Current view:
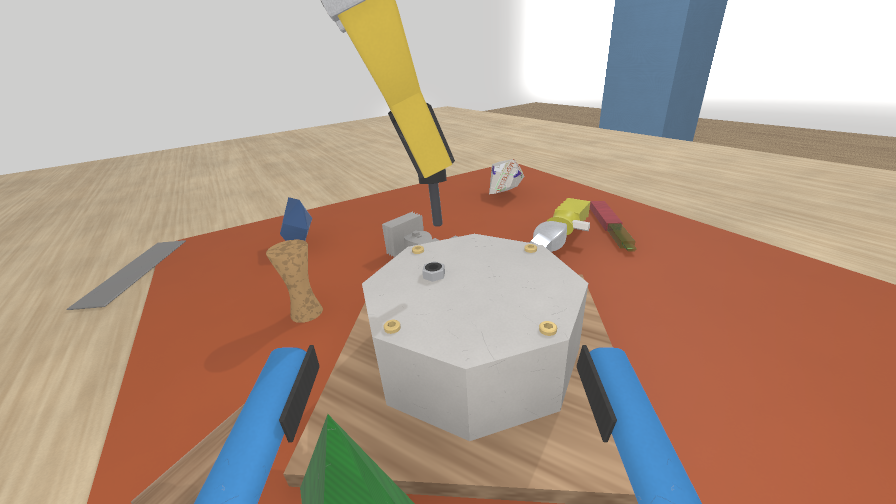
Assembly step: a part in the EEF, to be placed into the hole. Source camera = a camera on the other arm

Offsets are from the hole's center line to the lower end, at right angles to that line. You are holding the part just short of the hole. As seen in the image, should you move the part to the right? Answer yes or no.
No
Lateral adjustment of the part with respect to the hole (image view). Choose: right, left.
Left
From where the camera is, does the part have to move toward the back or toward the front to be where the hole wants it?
back
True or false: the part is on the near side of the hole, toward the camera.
True
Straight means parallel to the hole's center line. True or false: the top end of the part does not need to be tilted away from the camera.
True
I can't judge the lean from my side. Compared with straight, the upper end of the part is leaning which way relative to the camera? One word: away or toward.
away
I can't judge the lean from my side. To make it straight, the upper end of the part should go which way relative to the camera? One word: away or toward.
toward
